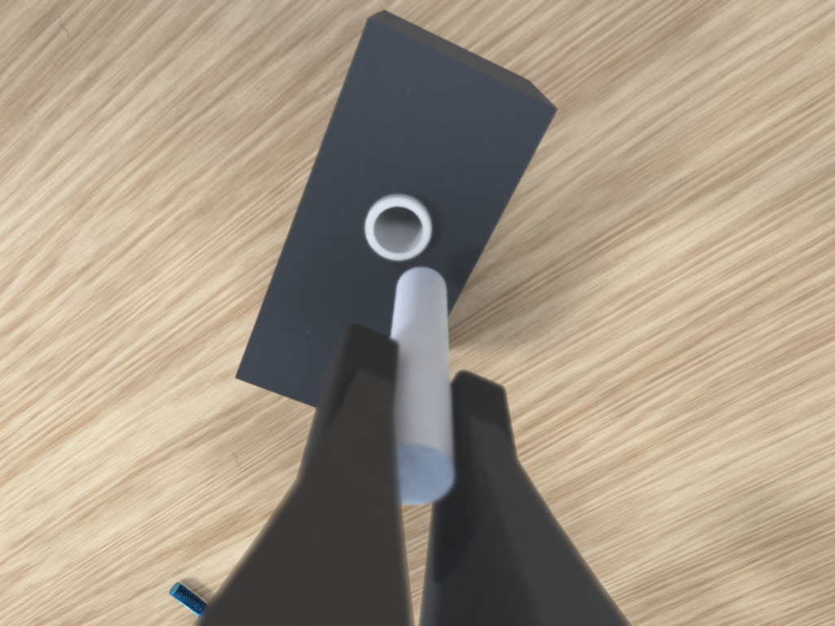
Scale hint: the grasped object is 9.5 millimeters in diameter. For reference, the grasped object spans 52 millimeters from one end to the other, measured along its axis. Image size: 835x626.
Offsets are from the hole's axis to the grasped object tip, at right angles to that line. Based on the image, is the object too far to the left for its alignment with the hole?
No
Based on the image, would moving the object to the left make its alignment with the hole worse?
No
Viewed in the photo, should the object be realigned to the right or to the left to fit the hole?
Left
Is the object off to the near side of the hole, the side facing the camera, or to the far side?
far
